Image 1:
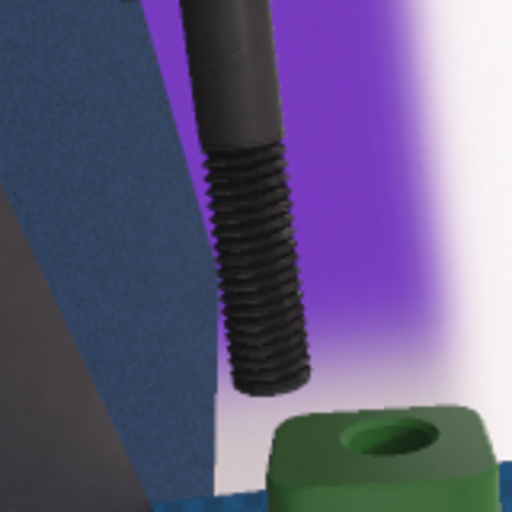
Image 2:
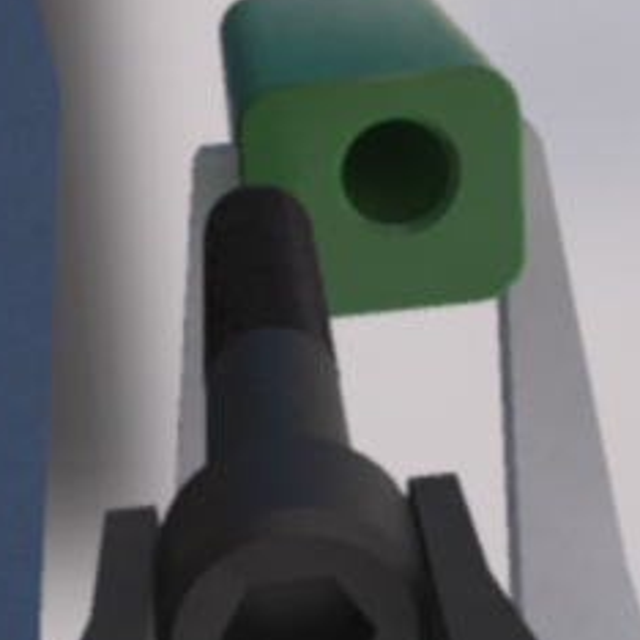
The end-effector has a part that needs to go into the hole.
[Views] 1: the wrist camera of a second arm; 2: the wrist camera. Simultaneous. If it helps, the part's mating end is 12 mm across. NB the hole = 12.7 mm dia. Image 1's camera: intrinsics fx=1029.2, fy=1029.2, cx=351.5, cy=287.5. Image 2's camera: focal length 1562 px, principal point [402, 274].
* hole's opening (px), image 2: [396, 175]
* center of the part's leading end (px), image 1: [272, 381]
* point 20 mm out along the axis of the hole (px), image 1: [381, 306]
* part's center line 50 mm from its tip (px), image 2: [281, 475]
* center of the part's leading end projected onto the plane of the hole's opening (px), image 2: [252, 204]
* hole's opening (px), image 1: [389, 435]

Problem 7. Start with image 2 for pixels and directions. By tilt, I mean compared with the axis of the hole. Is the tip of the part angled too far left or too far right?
Too far right

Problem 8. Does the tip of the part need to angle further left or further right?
Further left
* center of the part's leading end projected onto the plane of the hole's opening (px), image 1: [278, 446]

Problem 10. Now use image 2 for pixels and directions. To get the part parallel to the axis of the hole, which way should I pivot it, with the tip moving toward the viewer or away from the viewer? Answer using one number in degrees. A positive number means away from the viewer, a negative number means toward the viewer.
3
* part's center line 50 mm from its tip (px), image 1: [228, 29]
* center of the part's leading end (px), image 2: [257, 232]
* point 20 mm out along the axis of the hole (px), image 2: [423, 230]

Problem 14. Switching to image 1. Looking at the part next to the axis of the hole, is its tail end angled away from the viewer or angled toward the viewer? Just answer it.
toward

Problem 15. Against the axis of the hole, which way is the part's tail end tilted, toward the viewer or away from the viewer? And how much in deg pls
toward, 4°
